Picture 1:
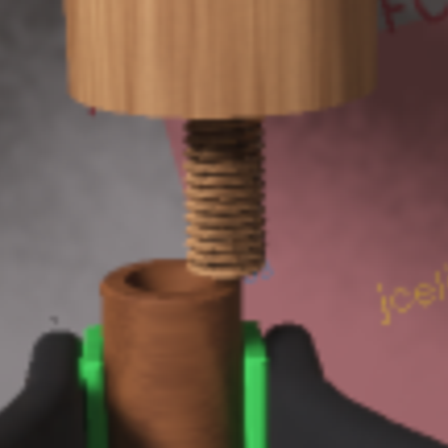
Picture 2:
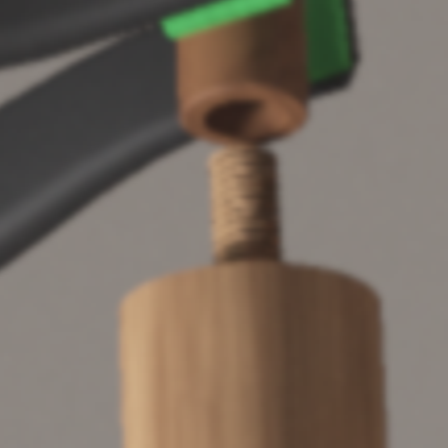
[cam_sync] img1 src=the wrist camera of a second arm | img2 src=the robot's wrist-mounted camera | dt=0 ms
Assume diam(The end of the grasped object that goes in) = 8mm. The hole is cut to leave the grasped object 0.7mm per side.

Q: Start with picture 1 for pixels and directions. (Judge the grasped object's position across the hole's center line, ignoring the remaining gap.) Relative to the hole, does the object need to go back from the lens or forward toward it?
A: Back from the lens, 2.6 mm.
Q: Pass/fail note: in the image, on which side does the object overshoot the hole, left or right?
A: Right
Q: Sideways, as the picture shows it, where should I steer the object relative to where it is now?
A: Further left
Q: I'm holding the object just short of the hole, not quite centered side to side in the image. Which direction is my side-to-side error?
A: Rightward.
